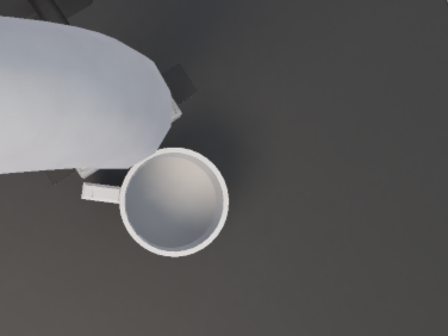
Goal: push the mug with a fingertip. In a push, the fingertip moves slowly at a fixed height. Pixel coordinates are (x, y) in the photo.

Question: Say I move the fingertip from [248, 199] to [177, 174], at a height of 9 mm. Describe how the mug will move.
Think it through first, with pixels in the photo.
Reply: In the photo, it goes mostly left.
The center of mass is at [164, 201].
The push's line passes above the center of mass.
Pushing left, above the center of mass, turns it counterclockwise.
Answer: It slides, and turns counterclockwise by about 40° (seen from above).
